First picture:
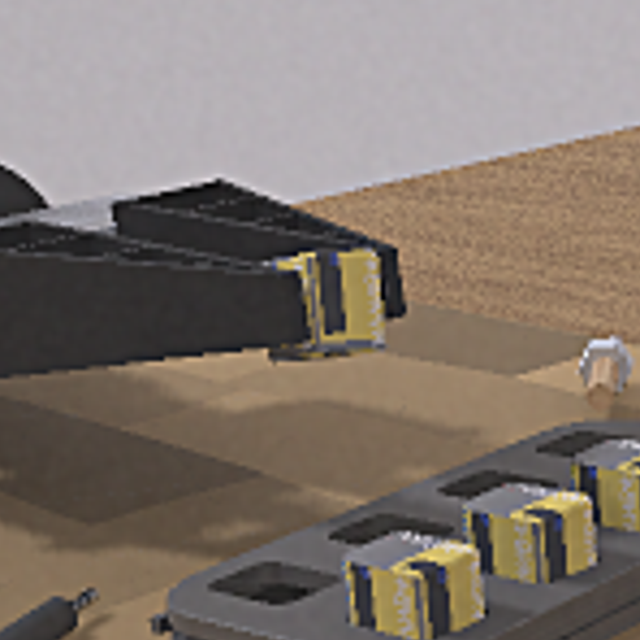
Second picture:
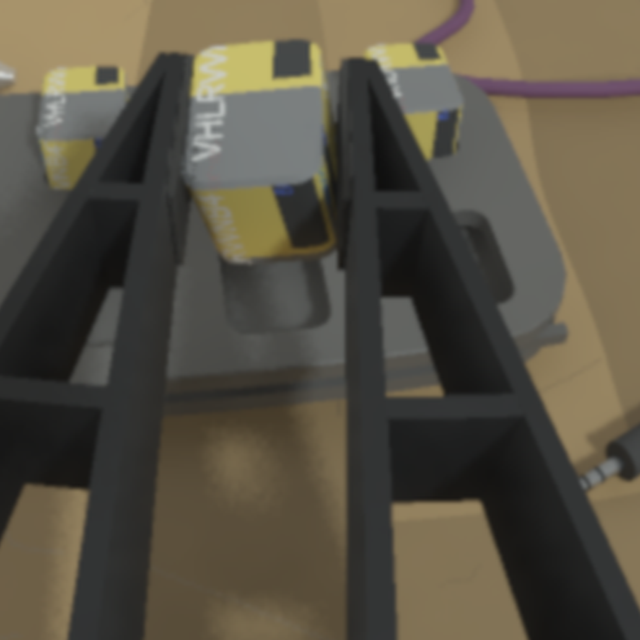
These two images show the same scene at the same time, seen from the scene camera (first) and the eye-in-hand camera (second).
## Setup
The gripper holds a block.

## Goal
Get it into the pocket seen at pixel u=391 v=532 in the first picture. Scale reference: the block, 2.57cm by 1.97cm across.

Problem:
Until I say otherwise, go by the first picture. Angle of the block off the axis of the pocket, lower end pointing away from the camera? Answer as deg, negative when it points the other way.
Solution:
-16
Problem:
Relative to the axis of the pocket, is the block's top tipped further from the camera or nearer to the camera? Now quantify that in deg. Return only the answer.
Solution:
Further, 16 degrees
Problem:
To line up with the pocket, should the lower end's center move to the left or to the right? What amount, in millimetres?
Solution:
Right, 10 mm
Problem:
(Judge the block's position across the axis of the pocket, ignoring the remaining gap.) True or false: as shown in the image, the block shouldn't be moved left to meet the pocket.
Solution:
True
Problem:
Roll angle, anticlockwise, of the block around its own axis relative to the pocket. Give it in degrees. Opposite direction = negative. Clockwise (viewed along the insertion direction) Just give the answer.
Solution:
-9
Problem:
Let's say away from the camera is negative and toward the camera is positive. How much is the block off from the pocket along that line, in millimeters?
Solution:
-12 mm
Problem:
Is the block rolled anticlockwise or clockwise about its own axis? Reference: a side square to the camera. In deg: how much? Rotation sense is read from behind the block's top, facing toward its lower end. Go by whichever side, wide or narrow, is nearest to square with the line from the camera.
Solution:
Anticlockwise, 34 degrees
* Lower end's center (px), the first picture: (327, 357)
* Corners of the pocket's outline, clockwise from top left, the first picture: (319, 537), (381, 511), (462, 528), (402, 555)
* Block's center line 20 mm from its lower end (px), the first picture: (319, 272)
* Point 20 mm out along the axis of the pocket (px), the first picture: (382, 452)
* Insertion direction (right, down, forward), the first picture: [0.06, 0.94, 0.33]
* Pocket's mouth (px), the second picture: (273, 279)
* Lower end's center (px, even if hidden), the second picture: (280, 194)
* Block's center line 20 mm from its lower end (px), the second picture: (257, 122)
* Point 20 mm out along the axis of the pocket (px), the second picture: (273, 212)
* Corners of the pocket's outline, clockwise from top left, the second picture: (216, 235), (314, 226), (335, 326), (228, 337)
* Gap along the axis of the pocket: 41 mm
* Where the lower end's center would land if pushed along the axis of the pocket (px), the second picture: (279, 341)
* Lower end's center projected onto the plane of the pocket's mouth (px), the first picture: (346, 522)
